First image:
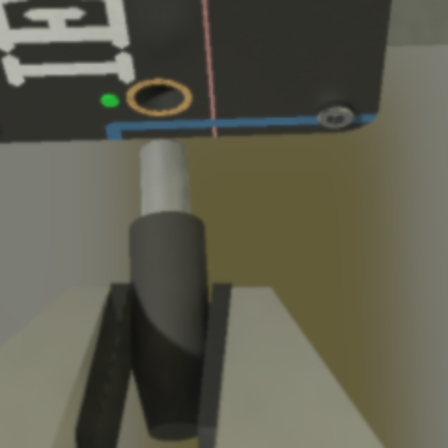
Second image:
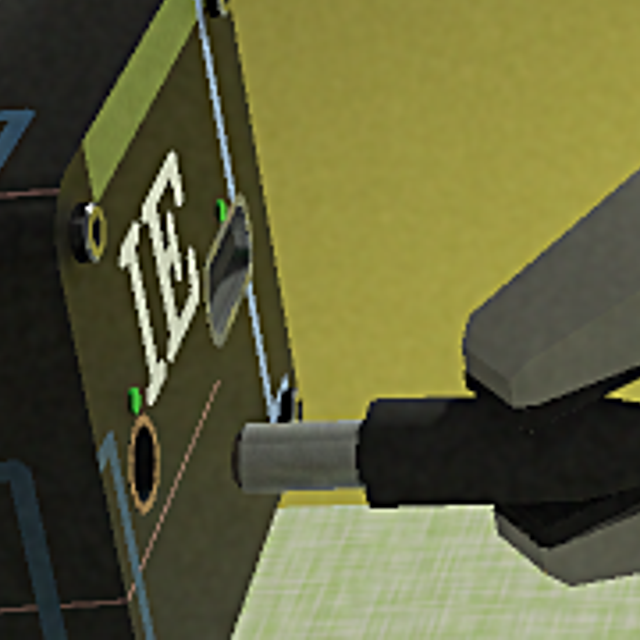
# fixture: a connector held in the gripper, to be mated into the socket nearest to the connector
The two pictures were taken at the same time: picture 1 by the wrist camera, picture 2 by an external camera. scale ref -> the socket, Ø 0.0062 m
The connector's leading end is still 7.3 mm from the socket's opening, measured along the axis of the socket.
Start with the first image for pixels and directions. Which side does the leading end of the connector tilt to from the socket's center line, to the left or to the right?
Left

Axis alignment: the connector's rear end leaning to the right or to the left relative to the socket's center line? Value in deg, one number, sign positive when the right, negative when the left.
2
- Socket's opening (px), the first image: (159, 97)
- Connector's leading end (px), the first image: (163, 146)
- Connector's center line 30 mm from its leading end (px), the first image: (173, 387)
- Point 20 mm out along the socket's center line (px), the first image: (157, 245)
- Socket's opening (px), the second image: (143, 463)
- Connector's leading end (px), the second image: (237, 458)
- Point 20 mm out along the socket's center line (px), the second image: (390, 445)
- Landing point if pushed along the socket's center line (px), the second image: (147, 465)
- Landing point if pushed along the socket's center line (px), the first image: (164, 94)
